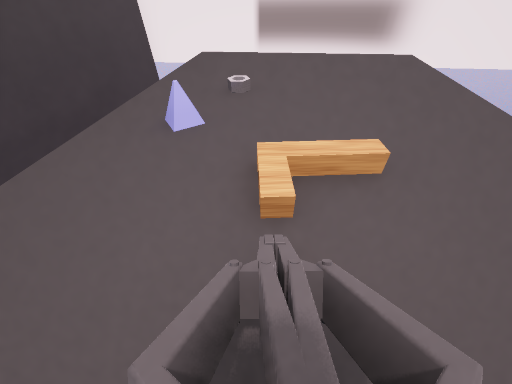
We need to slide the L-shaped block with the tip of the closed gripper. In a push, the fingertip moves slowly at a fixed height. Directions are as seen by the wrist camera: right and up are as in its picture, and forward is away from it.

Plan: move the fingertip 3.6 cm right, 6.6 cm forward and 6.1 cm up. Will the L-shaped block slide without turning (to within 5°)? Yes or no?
Yes

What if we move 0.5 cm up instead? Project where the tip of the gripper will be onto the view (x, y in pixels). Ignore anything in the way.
(273, 245)

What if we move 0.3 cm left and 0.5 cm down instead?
(268, 260)

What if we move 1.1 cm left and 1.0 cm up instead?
(257, 237)

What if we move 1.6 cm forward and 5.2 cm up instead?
(271, 178)
